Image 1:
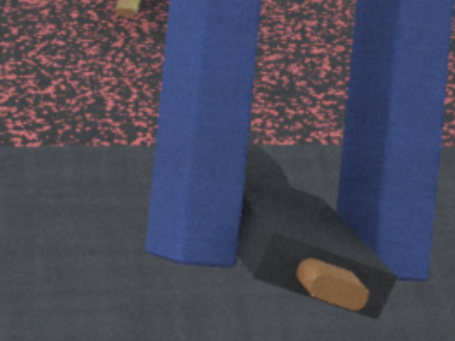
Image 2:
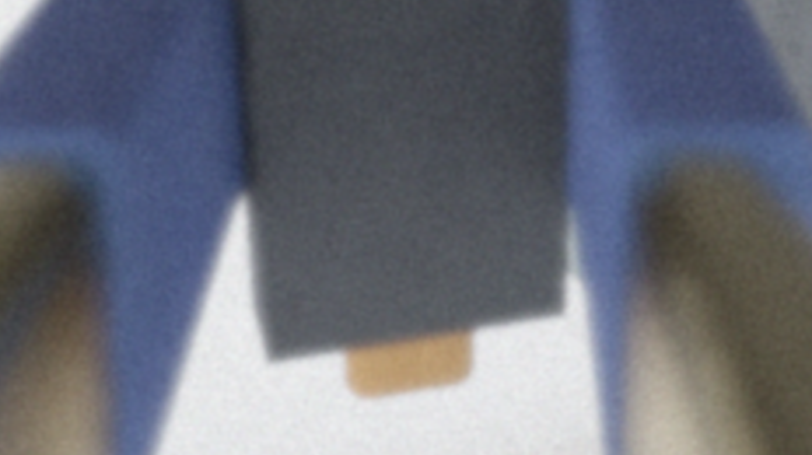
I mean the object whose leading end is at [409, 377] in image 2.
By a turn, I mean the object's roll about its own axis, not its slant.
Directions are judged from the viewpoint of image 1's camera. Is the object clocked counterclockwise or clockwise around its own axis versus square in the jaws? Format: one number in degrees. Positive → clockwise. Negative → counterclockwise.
14
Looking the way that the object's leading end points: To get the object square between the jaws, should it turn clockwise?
Yes
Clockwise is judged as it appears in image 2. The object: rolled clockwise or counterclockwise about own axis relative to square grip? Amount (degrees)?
14 degrees counterclockwise
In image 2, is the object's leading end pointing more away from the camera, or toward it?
Away
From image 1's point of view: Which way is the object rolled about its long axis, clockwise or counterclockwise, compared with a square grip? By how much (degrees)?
14 degrees clockwise
